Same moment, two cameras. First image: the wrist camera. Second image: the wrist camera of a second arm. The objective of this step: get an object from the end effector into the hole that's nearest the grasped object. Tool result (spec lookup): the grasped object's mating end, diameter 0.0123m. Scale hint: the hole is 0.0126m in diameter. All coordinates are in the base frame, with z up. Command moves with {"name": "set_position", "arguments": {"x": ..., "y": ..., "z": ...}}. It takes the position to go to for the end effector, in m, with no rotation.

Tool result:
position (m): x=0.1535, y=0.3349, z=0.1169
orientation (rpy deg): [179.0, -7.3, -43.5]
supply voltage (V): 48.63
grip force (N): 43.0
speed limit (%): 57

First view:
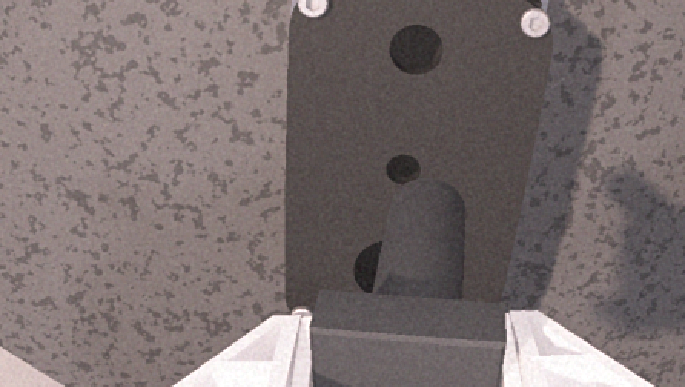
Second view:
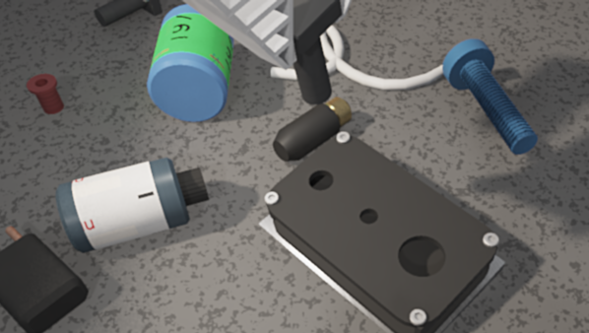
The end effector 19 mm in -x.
{"name": "set_position", "arguments": {"x": 0.1345, "y": 0.3349, "z": 0.1169}}
